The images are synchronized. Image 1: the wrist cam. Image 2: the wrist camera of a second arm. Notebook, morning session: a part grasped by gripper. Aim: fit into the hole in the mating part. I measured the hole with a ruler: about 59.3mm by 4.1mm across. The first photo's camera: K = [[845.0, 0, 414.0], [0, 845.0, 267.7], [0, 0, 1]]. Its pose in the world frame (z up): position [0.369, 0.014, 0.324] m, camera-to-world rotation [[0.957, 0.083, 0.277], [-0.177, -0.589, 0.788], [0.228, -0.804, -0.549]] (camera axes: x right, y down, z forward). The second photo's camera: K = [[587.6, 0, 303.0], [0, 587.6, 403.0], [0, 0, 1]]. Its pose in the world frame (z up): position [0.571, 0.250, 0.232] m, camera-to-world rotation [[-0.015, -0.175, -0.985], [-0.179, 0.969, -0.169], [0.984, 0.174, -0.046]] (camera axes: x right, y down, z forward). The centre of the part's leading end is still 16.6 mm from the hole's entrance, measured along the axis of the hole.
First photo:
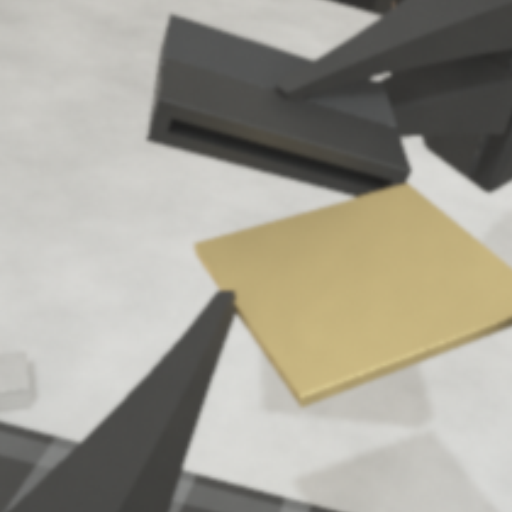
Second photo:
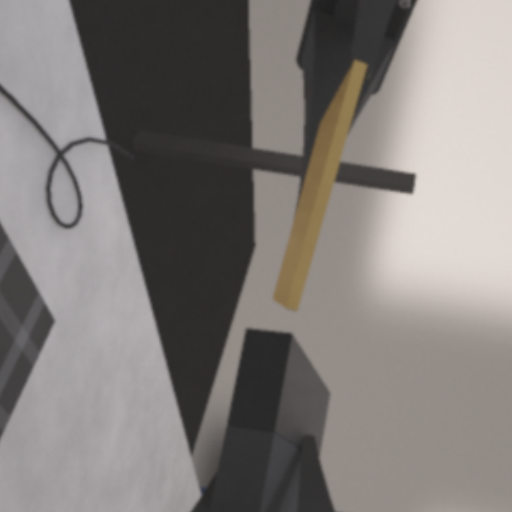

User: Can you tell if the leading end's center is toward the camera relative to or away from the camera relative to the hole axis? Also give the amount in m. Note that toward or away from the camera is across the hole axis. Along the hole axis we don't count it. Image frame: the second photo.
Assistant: Toward, 0.0050 m
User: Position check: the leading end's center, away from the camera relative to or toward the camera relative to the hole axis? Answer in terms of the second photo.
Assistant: Toward
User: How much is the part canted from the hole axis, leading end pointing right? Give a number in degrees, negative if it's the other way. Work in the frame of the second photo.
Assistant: -5
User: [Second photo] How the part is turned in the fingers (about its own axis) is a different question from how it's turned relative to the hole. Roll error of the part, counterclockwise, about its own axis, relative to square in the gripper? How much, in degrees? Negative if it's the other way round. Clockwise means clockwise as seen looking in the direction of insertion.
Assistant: 1
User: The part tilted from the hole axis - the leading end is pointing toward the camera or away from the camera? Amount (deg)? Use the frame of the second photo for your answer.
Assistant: Away, 20 deg
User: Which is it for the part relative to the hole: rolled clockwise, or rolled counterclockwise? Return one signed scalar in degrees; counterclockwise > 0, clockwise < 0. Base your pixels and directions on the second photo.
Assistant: 22
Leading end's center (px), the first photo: (307,216)
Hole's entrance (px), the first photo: (285,157)
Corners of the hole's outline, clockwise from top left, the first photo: (171,117), (392,180), (387,192), (167,132)
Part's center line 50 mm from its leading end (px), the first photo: (408,322)
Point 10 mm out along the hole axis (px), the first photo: (287,177)
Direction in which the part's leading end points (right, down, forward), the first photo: [-0.51, -0.49, 0.71]
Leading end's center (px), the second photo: (282,304)
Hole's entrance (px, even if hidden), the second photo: (295,365)
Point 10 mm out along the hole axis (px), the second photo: (301,334)
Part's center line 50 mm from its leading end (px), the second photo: (329,135)
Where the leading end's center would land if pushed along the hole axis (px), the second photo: (272,356)
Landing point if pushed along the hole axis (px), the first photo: (302,182)
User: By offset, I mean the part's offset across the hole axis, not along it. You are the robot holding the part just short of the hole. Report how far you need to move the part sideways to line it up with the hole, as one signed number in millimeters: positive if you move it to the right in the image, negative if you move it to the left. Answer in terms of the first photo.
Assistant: -3.7 mm
